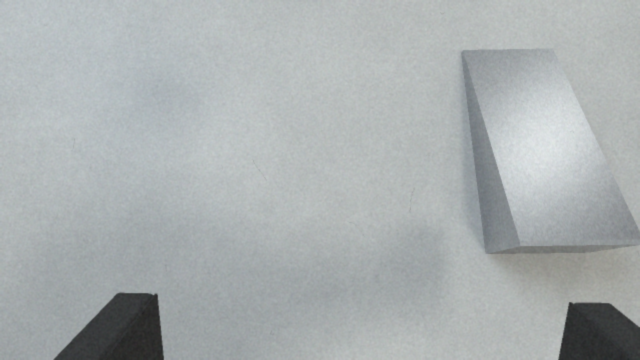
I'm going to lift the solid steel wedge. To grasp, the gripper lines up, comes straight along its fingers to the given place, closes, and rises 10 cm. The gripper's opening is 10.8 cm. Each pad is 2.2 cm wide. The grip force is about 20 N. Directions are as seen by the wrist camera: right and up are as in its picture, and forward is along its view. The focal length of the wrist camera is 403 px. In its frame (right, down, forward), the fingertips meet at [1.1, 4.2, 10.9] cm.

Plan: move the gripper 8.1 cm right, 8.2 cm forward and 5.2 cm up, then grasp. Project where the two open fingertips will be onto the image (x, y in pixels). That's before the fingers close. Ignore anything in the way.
[400, 155] and [629, 158]

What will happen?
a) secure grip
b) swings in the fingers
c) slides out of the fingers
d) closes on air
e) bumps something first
a
